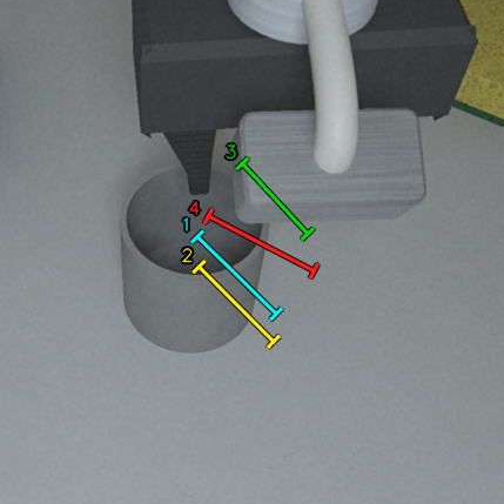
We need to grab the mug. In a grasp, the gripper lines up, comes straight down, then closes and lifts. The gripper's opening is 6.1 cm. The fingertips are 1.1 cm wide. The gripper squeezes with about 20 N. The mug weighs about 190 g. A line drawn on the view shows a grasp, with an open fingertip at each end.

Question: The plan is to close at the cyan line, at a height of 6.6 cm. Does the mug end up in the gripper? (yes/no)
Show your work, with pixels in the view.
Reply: Open fingertips: (197, 236) and (276, 313)
Way in: clear.
The fingers overlap it by 1.0 cm from their tips.
Width at the pads: 0.4 cm
Once gripped, the pads press on it head-on.
Weight: about 190 g
Center of mass: (197, 259), 3.9 cm horizontally from the middle of where it's gripped
The pads can hold that.
Answer: yes
